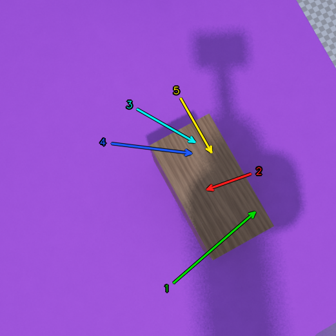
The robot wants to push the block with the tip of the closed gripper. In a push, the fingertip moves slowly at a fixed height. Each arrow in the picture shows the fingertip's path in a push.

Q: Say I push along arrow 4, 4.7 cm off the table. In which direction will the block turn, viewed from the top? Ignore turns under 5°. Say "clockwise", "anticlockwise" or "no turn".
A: clockwise
